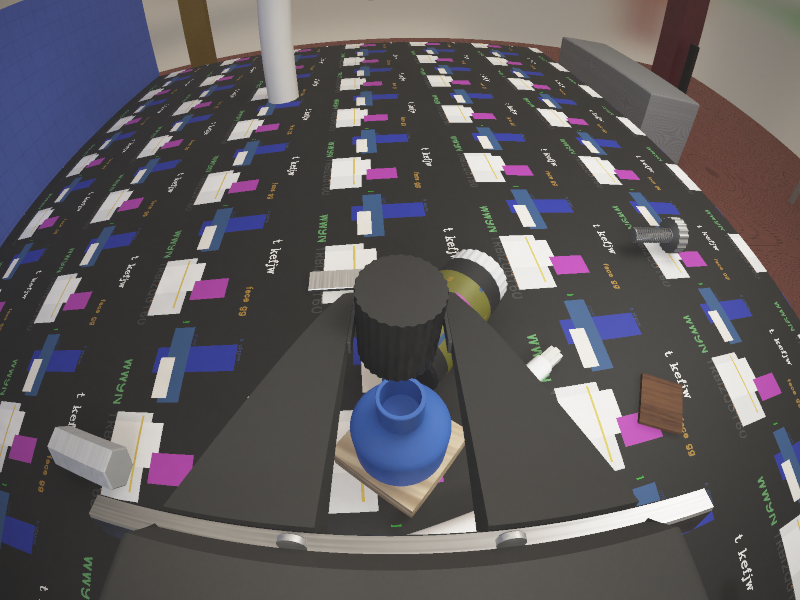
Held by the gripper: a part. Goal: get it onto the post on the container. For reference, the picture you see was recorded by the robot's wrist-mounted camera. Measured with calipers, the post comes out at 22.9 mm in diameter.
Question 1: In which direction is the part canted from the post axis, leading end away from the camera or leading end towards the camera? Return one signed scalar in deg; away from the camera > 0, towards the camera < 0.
+1
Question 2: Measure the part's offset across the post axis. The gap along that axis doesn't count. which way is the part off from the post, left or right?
left
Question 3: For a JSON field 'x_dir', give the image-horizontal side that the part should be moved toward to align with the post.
right
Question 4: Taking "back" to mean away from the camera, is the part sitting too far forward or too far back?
too far forward
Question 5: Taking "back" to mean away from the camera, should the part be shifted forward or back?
back
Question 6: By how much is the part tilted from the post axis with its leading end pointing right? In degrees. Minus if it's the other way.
-3
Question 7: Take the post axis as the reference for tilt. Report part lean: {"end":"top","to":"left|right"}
{"end":"top","to":"right"}
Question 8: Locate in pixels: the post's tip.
(400, 396)
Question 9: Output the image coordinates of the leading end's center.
(396, 346)
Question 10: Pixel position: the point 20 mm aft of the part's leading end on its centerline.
(399, 312)
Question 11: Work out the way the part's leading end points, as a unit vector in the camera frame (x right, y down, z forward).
[-0.05, 0.64, 0.77]
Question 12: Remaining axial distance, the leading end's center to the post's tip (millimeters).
41 mm
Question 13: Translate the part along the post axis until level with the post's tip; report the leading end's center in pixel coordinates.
(397, 398)
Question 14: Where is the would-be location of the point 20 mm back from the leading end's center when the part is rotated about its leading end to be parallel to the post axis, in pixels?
(396, 311)
